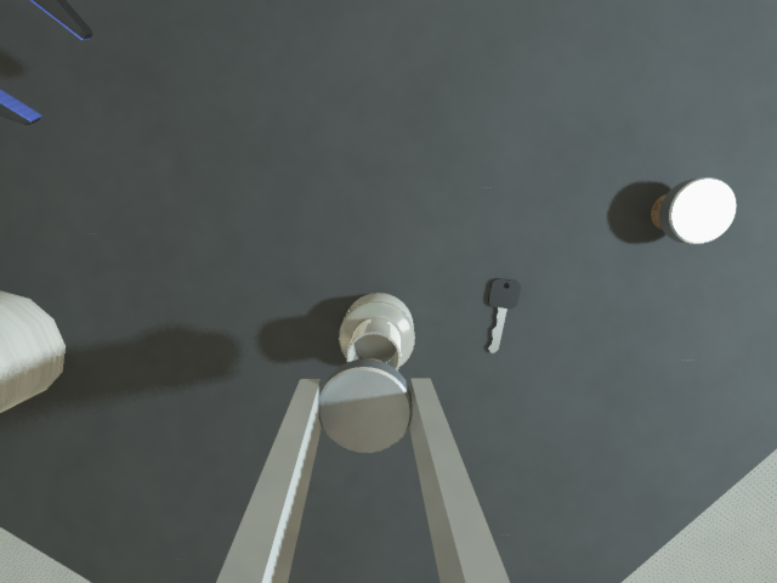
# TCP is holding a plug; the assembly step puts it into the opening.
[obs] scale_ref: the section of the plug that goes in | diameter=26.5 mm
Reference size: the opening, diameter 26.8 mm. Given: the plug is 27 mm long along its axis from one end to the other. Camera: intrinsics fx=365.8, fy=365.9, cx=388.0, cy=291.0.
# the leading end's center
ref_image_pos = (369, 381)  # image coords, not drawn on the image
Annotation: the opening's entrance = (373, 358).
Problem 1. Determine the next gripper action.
It's lined up and straight, so guide it straight in.
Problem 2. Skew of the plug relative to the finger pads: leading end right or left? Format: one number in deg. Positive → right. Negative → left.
+5
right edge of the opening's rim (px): (398, 362)
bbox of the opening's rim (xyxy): [348, 334, 398, 381]
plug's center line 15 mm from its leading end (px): (367, 397)
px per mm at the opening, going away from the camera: 1.8
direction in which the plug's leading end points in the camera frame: [0.02, -0.21, 0.98]
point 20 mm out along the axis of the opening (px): (371, 373)
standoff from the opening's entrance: 29.0 mm
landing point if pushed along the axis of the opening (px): (373, 358)
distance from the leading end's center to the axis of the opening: 0.0 mm
